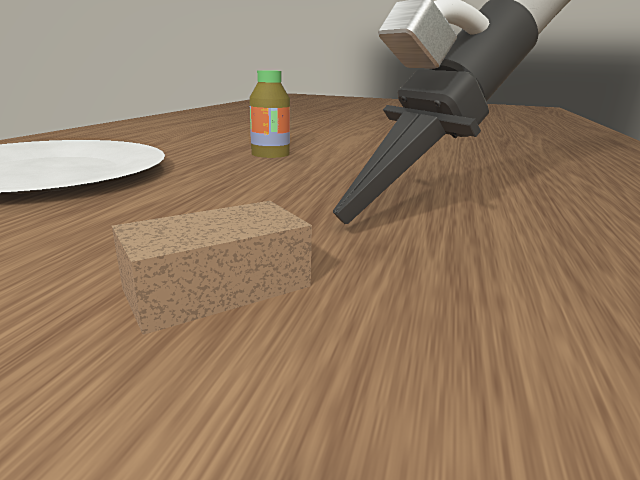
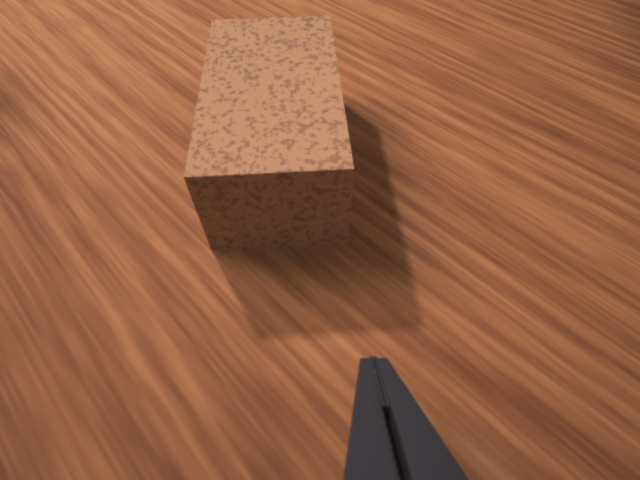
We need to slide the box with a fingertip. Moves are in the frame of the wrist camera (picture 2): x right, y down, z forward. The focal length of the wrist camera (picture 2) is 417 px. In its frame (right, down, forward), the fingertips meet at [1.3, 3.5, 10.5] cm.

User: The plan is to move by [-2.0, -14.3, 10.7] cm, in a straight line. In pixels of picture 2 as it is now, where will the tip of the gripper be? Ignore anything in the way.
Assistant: [306, 27]

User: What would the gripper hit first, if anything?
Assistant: The box

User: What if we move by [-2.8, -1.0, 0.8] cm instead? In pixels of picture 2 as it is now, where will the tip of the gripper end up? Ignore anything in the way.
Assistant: [266, 331]
